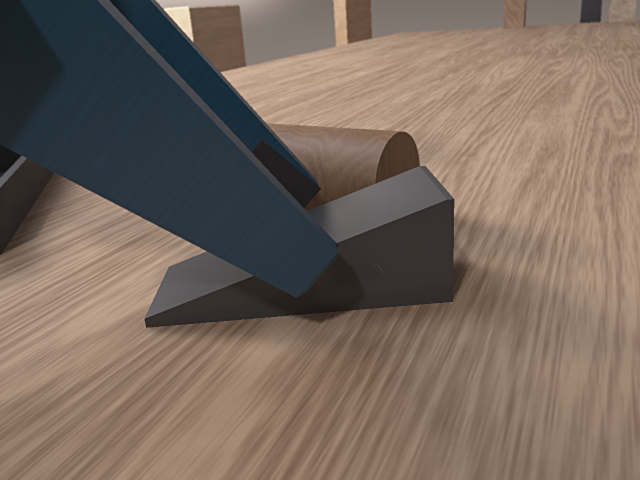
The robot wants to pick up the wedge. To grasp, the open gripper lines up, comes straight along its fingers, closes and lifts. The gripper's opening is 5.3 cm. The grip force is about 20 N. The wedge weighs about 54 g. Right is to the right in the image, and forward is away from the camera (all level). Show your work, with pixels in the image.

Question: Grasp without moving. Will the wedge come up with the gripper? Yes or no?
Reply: Open fingertips: (306, 205) and (318, 265)
Their height above the table: 1.9 cm
Way in: clear.
The fingers overlap it by 0.5 cm from their tips.
Width at the pads: 3.7 cm
Once gripped, the pads press on it head-on.
Weight: about 54 g
Center of mass: (335, 252)
The pads can hold that.
Answer: Yes
